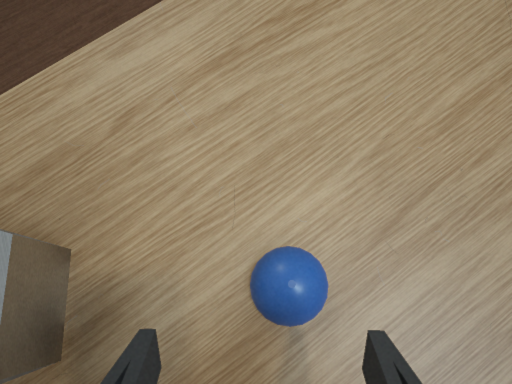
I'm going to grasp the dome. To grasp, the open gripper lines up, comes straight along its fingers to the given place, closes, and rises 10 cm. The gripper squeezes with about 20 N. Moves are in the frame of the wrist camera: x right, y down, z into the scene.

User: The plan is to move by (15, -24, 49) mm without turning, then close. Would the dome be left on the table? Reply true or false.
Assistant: true
